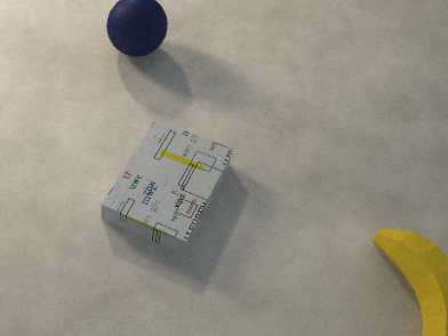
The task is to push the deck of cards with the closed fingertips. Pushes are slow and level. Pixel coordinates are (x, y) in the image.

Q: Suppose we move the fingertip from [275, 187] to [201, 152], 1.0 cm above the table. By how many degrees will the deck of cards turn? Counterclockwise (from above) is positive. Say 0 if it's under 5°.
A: 25
